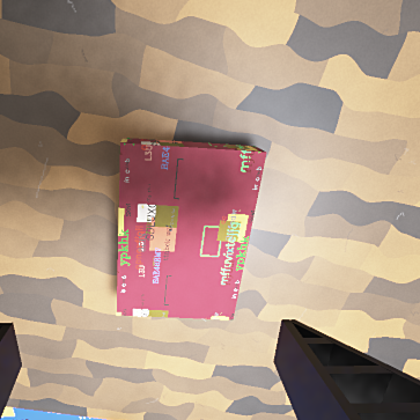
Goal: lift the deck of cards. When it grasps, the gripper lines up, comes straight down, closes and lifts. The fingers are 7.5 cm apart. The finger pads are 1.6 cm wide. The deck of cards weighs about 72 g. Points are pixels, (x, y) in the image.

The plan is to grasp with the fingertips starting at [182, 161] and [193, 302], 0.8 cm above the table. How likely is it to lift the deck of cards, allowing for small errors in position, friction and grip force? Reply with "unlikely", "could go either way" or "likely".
unlikely
